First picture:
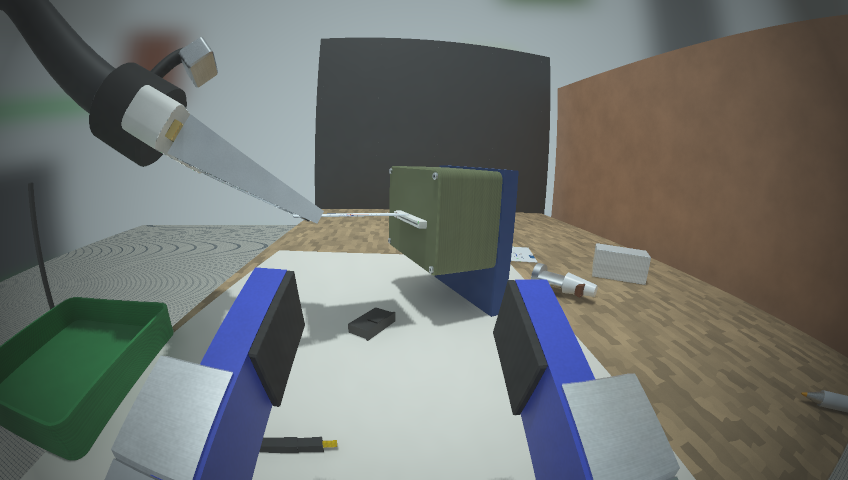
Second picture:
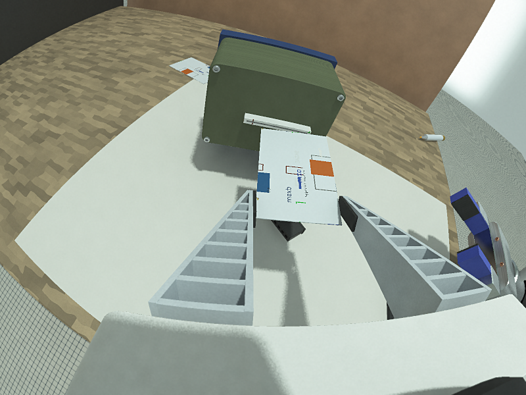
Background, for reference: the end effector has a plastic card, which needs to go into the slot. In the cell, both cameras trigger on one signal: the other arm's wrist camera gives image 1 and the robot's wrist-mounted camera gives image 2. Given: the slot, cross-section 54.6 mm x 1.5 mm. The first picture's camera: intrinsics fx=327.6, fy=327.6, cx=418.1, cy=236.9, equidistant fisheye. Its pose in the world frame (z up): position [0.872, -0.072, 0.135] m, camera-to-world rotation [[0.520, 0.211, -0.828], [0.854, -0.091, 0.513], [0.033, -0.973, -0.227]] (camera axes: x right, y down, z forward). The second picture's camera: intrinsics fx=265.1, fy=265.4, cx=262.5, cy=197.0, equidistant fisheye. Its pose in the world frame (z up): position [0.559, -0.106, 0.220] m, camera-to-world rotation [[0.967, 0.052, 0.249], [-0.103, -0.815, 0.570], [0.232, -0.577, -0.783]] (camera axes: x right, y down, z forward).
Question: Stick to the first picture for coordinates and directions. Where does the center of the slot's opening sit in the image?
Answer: [405, 218]
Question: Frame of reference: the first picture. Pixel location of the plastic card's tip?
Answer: [398, 214]
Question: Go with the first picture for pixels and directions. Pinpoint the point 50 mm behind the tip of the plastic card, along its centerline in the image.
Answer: [338, 214]
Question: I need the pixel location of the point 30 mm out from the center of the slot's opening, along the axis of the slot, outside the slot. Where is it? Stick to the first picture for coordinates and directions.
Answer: [372, 220]
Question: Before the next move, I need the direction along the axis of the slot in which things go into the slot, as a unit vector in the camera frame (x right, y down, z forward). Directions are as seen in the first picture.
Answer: [0.91, -0.06, 0.40]
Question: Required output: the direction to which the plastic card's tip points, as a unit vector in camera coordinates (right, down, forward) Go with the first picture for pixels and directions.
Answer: [0.92, -0.04, 0.39]
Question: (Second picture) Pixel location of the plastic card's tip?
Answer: [294, 132]
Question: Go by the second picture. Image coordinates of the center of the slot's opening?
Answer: [277, 127]
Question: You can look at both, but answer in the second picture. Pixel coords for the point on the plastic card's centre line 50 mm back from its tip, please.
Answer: [297, 177]
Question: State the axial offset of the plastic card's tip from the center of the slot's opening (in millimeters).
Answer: 11.4 mm
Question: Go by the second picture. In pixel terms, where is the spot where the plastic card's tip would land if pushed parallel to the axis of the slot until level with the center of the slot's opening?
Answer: [293, 124]
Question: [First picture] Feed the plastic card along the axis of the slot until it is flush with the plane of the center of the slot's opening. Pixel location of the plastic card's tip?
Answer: [410, 213]
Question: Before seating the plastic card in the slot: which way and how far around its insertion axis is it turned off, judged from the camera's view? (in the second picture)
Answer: counterclockwise 7.5°
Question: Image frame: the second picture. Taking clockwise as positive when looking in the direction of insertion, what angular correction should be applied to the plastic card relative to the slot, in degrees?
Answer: 7.5°
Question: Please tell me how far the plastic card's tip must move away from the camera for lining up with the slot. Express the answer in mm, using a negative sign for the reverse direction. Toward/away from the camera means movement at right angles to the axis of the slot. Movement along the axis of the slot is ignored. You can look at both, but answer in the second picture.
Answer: 2.3
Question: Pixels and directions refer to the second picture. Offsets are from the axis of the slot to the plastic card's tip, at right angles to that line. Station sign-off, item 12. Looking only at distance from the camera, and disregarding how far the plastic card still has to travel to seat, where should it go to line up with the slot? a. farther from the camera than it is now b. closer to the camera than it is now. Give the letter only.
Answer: a
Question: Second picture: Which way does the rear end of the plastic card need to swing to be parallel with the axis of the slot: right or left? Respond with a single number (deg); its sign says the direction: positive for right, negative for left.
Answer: 1.0
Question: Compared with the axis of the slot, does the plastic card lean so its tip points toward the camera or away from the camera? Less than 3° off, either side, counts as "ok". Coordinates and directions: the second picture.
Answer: ok
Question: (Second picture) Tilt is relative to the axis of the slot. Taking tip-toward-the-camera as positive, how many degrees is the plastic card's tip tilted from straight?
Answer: -1.7 degrees
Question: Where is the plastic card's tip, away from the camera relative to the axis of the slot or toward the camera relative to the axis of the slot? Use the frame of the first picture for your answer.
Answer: toward
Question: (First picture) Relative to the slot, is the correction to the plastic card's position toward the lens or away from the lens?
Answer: Away from the lens
